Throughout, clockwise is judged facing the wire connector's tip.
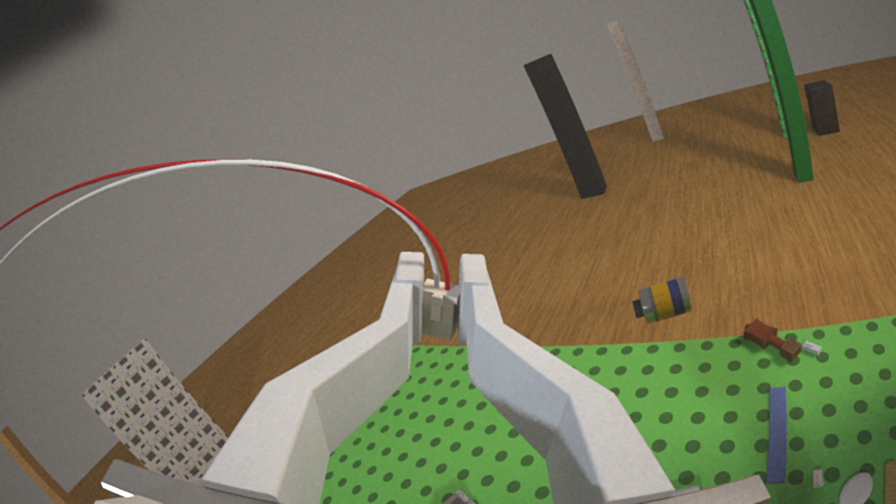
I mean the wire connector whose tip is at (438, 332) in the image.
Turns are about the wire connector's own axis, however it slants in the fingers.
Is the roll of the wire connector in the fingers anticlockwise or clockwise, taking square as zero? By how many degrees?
anticlockwise, 18°
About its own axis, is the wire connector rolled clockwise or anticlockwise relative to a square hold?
anticlockwise
